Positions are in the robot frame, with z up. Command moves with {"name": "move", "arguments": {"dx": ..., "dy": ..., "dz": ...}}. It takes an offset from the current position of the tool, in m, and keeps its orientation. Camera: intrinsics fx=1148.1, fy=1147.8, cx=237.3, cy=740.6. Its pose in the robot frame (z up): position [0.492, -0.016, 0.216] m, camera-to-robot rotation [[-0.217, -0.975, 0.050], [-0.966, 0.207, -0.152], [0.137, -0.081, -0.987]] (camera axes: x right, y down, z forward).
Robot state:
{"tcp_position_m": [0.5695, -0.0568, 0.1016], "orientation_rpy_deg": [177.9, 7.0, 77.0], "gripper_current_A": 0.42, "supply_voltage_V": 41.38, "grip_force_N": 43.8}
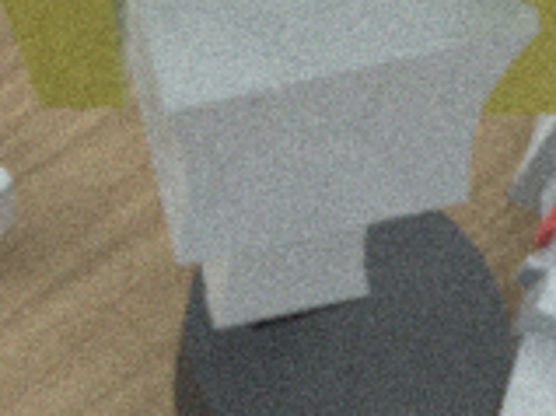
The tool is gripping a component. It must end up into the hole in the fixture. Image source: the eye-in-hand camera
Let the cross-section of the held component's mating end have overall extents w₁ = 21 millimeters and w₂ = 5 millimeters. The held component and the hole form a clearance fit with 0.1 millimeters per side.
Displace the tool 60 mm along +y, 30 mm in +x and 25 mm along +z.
{"name": "move", "arguments": {"dx": 0.0300, "dy": 0.0600, "dz": 0.0250}}
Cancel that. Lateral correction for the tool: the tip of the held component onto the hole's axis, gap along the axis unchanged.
{"name": "move", "arguments": {"dx": 0.0016, "dy": -0.0076, "dz": 0.0000}}
